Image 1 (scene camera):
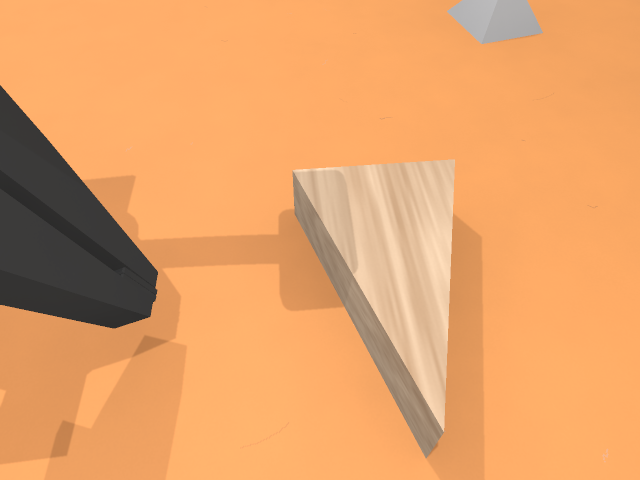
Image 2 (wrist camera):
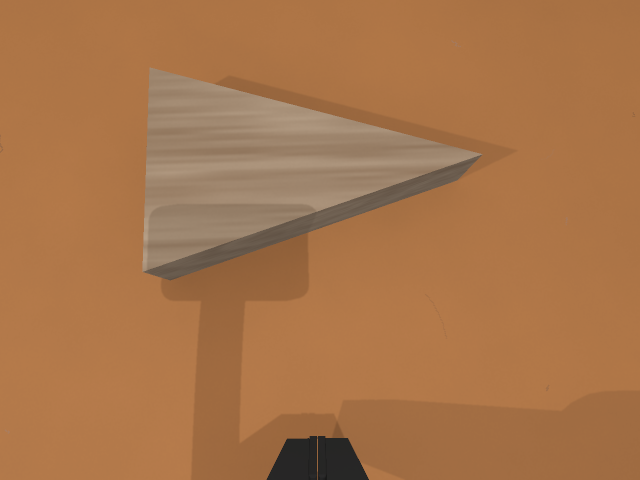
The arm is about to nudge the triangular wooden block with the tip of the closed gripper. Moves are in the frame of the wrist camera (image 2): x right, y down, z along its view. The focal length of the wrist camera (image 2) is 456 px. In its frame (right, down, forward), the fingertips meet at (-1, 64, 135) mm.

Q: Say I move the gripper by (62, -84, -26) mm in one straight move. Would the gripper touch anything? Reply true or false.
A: false

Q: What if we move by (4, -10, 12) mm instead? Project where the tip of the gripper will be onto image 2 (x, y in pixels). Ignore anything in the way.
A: (331, 406)

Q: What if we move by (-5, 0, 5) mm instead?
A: (300, 447)

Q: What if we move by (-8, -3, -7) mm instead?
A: (287, 457)
